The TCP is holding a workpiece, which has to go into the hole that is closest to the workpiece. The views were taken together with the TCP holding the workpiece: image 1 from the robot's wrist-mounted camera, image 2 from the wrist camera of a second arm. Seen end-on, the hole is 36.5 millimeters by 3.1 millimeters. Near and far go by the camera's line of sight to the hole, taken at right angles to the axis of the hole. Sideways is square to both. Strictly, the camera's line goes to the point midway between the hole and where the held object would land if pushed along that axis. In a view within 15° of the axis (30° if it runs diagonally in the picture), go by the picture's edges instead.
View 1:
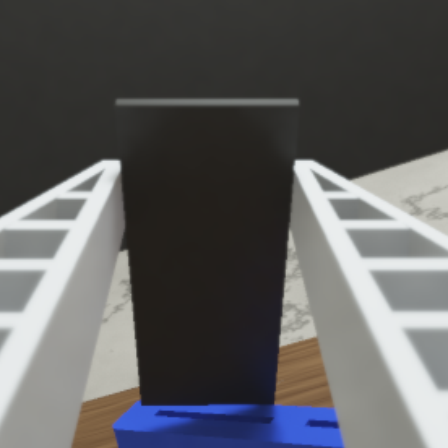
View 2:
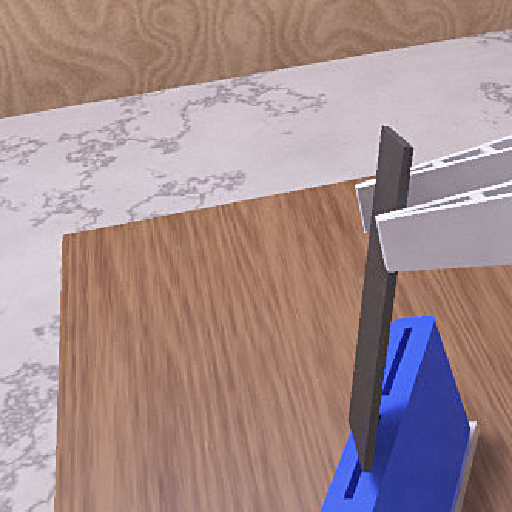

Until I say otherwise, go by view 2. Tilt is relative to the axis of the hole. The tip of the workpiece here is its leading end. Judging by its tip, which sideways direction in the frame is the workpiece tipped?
Left
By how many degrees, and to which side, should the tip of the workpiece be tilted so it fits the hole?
28° to the right
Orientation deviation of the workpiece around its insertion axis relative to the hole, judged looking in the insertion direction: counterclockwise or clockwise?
counterclockwise
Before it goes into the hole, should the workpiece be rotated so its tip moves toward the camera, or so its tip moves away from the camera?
It should be rotated so its tip moves away from the camera.
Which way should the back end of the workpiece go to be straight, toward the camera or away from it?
Toward the camera, by 10°.
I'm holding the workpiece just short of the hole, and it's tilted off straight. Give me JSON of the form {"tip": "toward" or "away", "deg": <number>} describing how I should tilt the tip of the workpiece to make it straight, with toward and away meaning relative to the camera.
{"tip": "away", "deg": 10}
